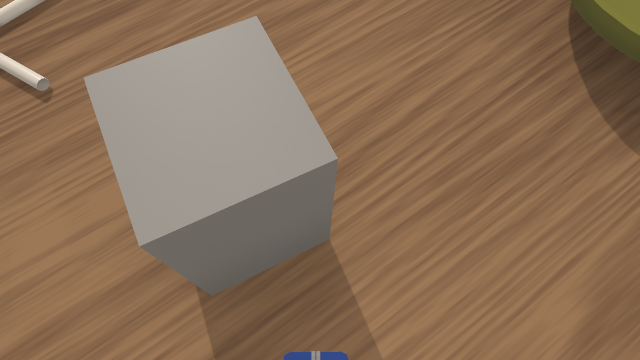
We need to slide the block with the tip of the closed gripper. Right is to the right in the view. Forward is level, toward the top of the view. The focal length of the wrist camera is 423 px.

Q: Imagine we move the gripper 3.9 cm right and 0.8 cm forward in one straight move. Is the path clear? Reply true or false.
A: true
